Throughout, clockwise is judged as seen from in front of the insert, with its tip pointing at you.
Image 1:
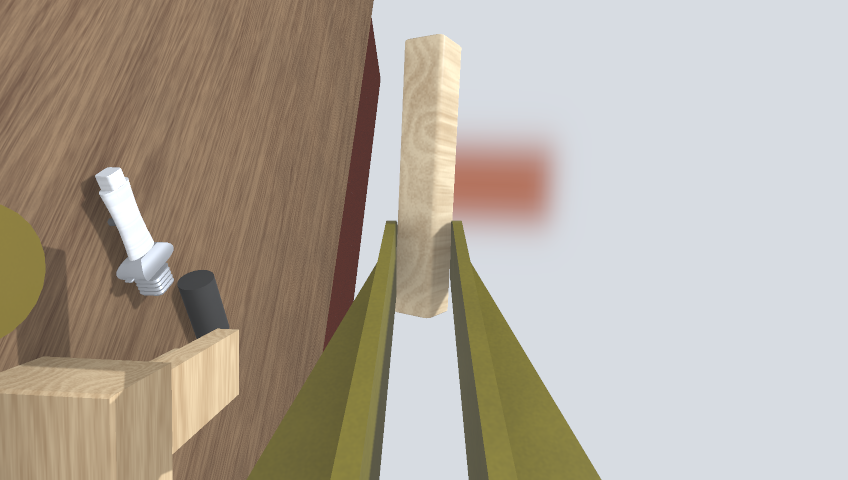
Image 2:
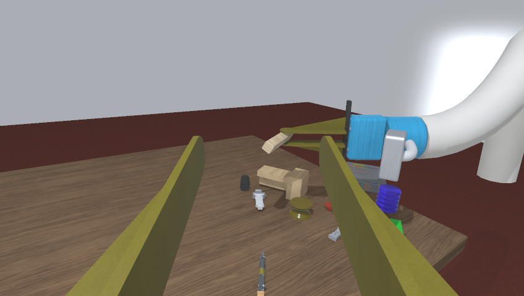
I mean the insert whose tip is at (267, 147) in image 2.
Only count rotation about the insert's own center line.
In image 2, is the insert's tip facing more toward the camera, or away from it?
Toward
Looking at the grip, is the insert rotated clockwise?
Yes
